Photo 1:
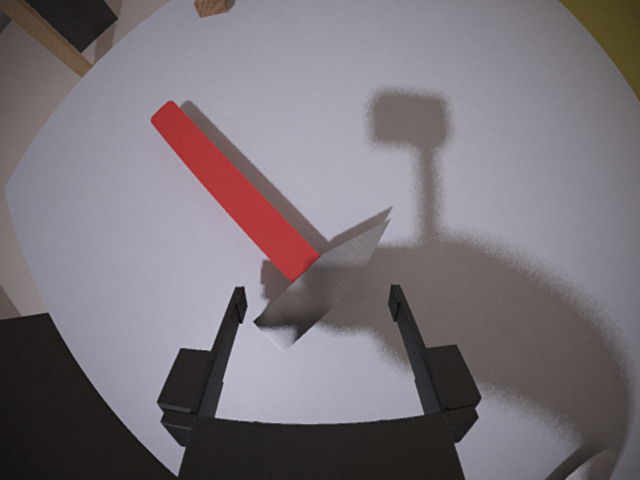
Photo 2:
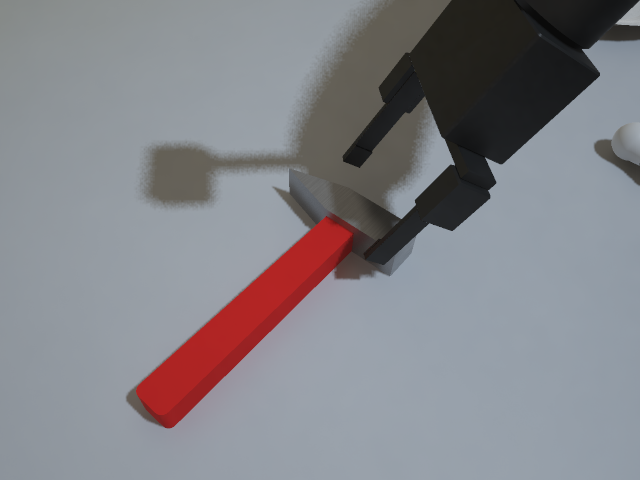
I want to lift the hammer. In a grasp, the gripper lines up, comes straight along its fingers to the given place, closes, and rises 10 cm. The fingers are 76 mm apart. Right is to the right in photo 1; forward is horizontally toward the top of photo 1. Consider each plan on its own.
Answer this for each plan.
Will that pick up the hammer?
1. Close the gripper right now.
No
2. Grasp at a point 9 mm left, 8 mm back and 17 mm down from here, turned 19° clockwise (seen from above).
Yes
